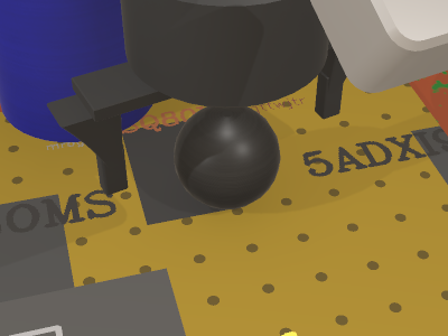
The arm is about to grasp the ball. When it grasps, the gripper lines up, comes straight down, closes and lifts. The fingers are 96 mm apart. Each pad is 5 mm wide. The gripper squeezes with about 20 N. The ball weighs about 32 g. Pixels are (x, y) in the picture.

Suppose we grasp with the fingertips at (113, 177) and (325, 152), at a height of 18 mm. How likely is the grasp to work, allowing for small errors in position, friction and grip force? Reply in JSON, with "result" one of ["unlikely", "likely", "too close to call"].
{"result": "likely"}
